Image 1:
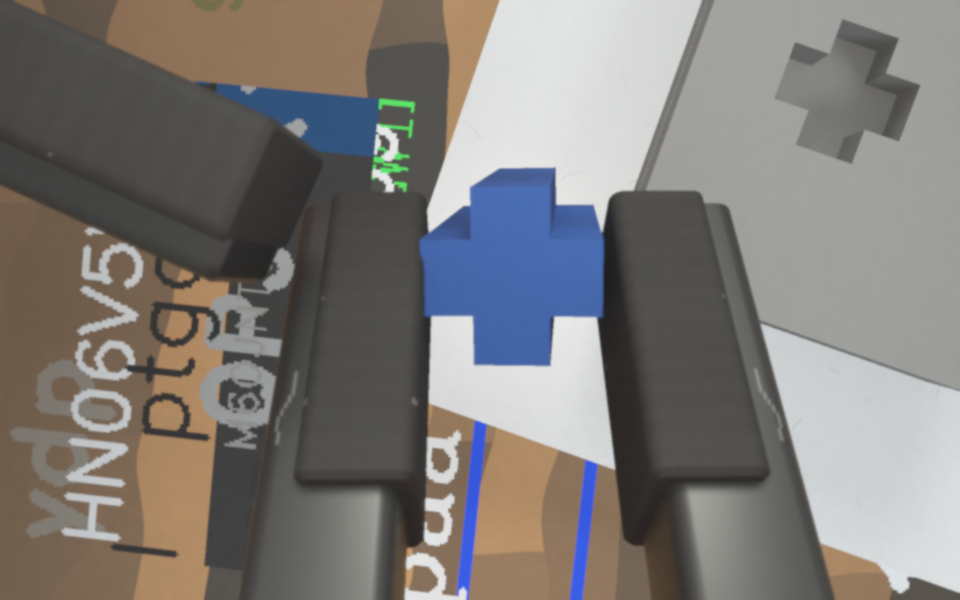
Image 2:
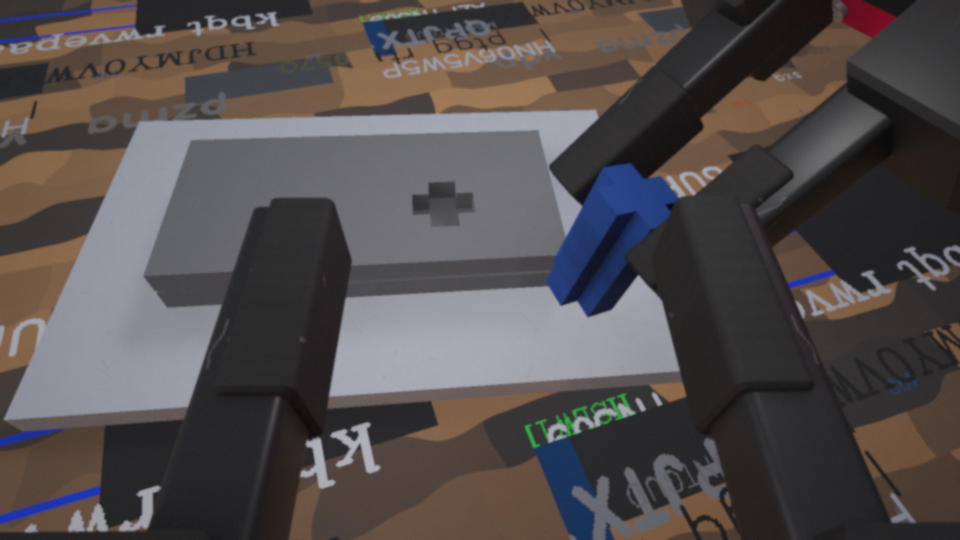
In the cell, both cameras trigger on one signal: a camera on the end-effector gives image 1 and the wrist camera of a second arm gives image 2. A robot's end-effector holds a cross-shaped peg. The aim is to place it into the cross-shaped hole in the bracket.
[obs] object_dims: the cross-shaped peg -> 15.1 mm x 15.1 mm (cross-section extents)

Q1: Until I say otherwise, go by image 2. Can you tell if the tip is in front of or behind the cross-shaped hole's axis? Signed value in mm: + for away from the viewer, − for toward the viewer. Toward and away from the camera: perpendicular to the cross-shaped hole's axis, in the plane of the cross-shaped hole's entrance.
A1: -23.0
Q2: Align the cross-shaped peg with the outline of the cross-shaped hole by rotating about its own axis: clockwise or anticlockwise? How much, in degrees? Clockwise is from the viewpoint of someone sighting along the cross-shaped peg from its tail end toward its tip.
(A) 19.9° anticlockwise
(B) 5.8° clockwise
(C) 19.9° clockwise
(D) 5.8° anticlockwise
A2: C
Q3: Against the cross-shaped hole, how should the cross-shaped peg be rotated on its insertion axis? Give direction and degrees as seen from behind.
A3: Clockwise 19.9°
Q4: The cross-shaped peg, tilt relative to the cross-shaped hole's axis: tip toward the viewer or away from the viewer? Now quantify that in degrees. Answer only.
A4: 1.9° toward
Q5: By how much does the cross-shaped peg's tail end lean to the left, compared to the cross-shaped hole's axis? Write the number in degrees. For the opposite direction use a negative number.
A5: -10.4
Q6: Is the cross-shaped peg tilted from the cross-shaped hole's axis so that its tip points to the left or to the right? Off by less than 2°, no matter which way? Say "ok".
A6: left
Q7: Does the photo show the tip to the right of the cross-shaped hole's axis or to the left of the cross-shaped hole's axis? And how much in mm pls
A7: 34.3 mm right
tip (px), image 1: (528, 233)
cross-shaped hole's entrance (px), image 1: (847, 91)
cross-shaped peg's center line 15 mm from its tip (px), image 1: (520, 253)
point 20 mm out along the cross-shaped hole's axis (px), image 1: (936, 46)
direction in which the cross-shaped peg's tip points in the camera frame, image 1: [0.11, -0.22, 0.97]
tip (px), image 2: (581, 285)
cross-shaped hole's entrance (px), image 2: (443, 203)
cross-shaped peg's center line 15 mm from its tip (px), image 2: (609, 241)
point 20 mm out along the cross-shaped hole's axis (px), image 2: (442, 139)
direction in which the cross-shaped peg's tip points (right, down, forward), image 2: [-0.22, 0.60, 0.77]
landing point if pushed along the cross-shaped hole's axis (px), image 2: (578, 295)
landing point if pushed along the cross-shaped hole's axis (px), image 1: (527, 234)
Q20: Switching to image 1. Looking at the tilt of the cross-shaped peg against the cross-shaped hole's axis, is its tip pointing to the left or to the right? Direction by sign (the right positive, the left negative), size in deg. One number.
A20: 4.0
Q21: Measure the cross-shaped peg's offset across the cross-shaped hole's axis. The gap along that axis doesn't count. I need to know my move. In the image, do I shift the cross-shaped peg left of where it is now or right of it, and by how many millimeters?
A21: Right of it, 37.7 mm
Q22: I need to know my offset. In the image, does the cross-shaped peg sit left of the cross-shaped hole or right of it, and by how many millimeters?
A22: Left of it, 37.7 mm
